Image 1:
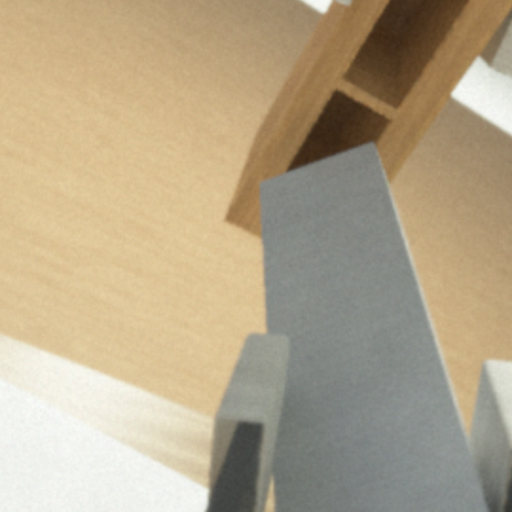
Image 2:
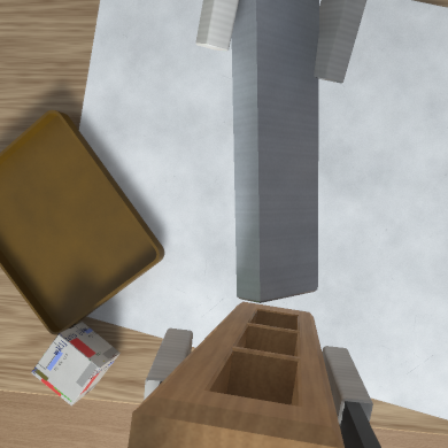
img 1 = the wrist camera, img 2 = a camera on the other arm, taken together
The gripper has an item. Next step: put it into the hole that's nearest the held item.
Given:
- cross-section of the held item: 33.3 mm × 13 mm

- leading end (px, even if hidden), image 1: (324, 179)
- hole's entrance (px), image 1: (330, 157)
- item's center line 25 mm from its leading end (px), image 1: (332, 227)
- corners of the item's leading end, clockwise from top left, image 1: (263, 182), (370, 144), (383, 176), (279, 214)
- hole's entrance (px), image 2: (275, 318)
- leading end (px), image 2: (278, 295)
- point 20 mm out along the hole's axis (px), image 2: (283, 268)
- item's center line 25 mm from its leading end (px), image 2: (278, 232)
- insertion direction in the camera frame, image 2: [-0.15, 0.99, 0.07]
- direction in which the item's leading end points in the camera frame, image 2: [0.01, 0.99, 0.15]
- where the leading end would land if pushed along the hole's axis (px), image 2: (275, 317)
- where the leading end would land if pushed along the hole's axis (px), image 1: (327, 164)
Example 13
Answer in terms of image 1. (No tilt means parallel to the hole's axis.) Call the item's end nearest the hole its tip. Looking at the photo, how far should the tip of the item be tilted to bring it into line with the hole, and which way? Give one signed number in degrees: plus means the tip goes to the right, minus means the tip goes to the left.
10°
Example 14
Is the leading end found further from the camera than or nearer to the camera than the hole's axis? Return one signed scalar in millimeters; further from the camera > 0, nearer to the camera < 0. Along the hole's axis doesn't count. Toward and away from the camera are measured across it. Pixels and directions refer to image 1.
2.5
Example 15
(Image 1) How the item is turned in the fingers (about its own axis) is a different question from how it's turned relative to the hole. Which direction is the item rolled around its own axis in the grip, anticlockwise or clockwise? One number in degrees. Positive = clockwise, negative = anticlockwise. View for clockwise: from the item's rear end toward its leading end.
-25
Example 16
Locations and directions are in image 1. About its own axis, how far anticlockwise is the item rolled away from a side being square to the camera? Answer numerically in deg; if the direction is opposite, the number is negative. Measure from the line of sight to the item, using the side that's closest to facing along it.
11
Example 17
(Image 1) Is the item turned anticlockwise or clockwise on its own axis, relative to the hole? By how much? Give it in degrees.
clockwise, 41°
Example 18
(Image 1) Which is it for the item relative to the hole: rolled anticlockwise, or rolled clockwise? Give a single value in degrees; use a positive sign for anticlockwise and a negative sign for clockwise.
-41
